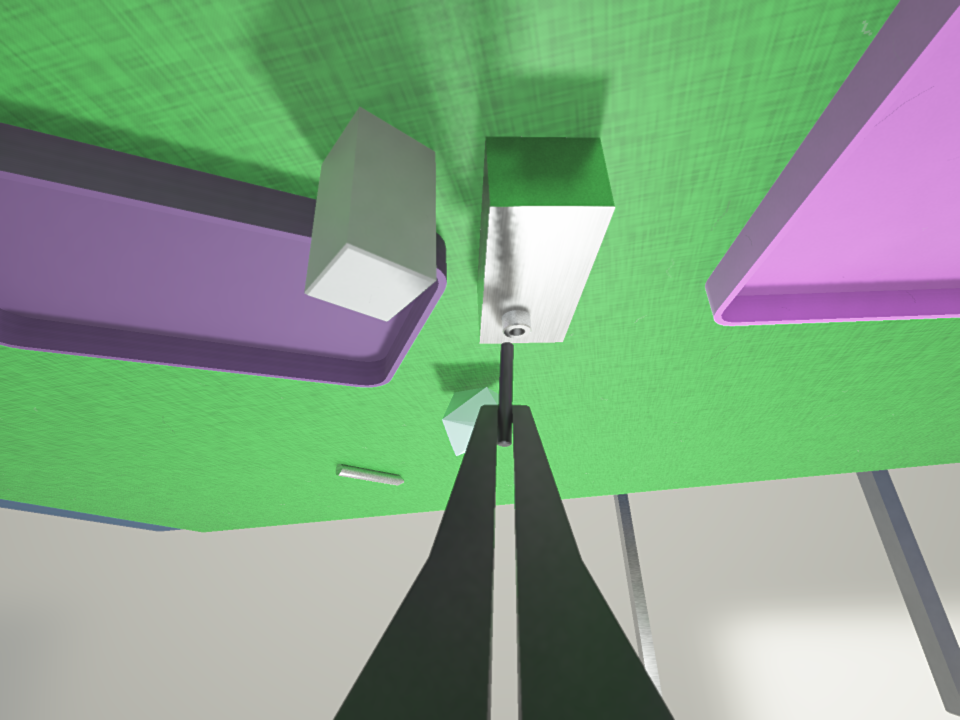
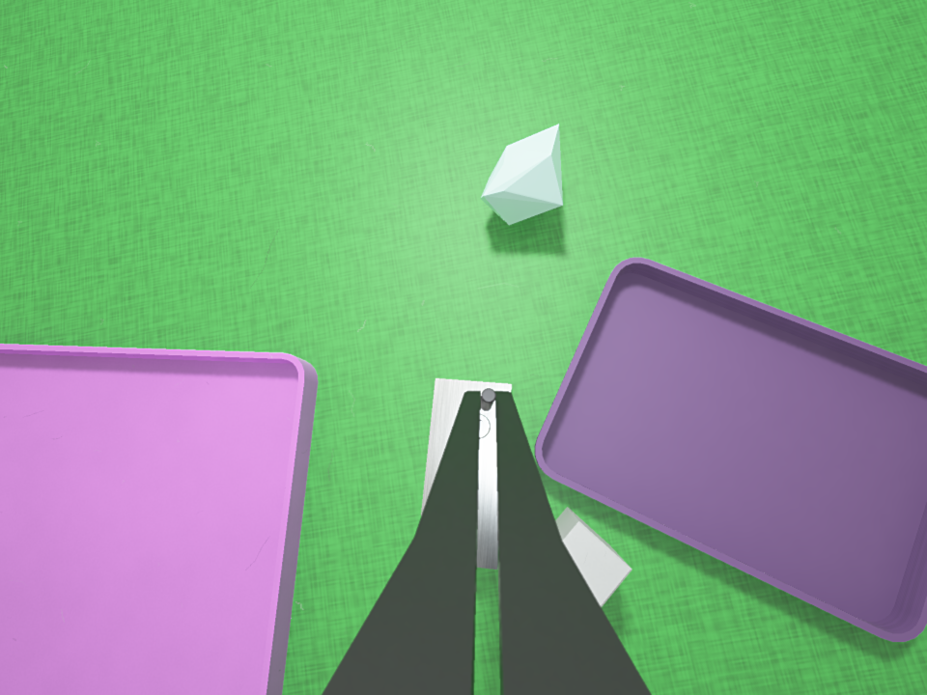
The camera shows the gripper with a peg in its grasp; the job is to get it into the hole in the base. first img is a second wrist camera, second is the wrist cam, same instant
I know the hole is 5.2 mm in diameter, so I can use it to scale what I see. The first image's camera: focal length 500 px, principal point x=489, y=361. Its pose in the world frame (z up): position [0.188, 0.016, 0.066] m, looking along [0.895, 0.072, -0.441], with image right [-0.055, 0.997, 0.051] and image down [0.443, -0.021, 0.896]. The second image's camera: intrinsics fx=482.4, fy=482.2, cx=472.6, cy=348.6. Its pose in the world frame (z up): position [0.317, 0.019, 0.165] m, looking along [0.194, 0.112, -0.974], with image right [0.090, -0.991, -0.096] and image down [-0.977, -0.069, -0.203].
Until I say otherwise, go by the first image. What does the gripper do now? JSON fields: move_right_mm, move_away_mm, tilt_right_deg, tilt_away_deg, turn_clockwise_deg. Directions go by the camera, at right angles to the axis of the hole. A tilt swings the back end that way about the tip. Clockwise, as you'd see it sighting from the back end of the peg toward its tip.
{"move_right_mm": 3.5, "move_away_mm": -7.2, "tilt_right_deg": 5, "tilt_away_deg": 0, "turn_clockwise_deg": 0}

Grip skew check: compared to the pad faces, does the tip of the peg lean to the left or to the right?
Right
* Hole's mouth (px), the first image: x=517, y=331
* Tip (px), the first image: x=507, y=344
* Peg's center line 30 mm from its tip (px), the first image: x=504, y=433
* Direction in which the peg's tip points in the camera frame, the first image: [0.04, -0.90, 0.44]
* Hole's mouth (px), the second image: x=477, y=425
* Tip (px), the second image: x=486, y=405
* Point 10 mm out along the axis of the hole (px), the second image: x=474, y=424
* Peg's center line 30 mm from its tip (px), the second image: x=488, y=396
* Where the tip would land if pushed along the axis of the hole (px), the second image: x=486, y=405
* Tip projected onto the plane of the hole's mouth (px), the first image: x=507, y=343
